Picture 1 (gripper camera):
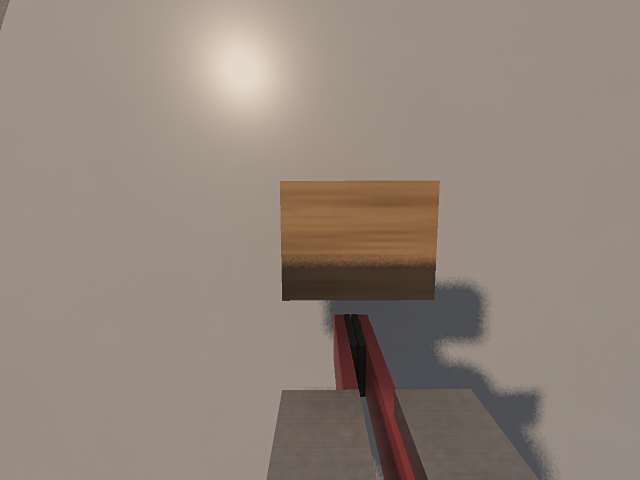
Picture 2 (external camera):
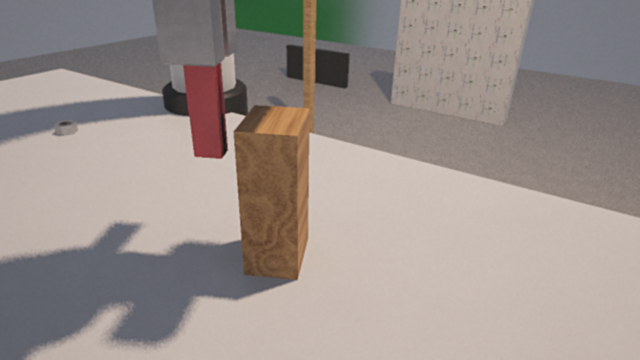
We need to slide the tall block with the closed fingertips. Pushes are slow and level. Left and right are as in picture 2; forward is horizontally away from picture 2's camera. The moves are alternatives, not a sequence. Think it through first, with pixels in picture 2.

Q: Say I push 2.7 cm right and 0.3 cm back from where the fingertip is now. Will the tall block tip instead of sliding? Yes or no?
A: Center of mass: (276, 193)
Path: (211, 154) to (263, 158)
The push is 6.1 cm up, and the edge of the base is 1.5 cm past the center of mass.
Tipping takes table friction over about 0.2, and most tables have more.
Answer: Yes

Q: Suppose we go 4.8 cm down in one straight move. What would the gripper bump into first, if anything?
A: Path of the gripper's tip: (211, 154) to (219, 230)
Height above the table: 6.1 cm to 1.4 cm
Nothing is in the way.
Answer: Nothing

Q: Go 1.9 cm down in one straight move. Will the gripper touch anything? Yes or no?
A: Path of the gripper's tip: (211, 154) to (214, 186)
Height above the table: 6.1 cm to 4.2 cm
Nothing is in the way.
Answer: No
